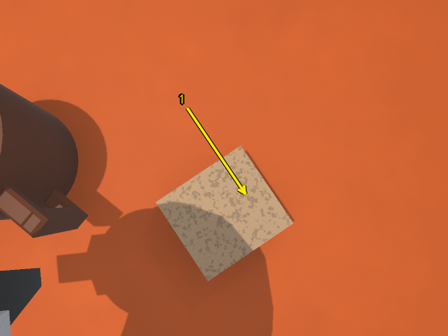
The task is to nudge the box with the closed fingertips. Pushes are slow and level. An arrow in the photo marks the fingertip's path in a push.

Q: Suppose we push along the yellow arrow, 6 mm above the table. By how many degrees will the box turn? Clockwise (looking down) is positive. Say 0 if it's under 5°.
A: 35
